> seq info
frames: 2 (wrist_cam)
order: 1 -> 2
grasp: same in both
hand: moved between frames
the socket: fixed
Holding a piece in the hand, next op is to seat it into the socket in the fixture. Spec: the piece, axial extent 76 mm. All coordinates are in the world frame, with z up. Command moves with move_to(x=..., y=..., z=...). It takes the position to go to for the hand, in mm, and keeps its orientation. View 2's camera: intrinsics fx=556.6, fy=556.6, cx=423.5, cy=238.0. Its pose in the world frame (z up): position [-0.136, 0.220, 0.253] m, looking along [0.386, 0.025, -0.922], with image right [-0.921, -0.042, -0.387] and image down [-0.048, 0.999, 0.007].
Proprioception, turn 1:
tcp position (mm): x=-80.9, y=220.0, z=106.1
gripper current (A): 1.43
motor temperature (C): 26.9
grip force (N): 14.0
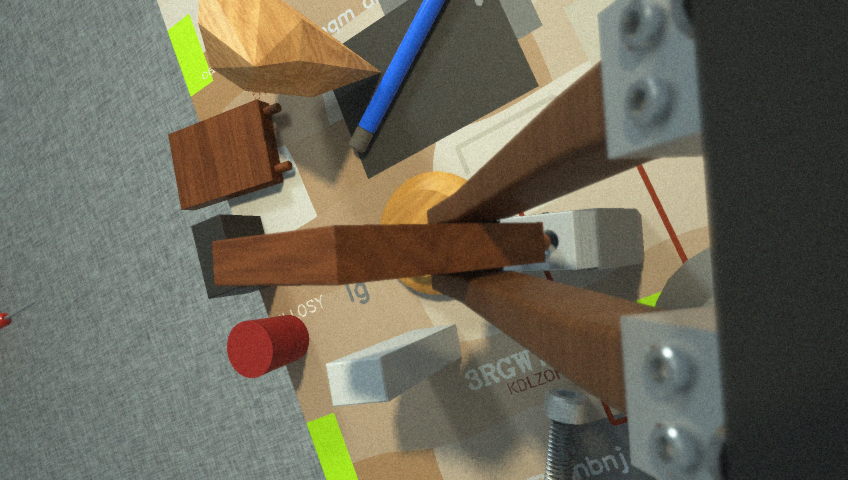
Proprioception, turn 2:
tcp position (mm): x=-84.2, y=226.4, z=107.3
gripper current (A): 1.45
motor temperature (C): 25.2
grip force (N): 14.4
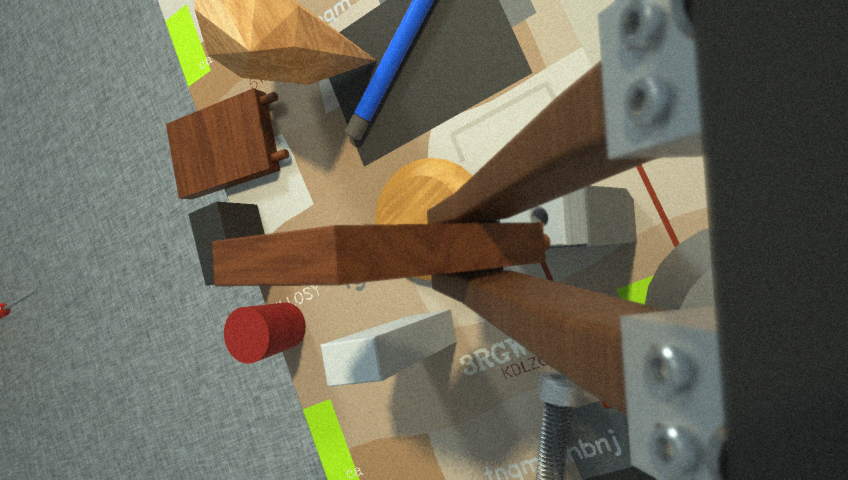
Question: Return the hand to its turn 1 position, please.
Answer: move_to(x=-80.9, y=220.0, z=106.1)
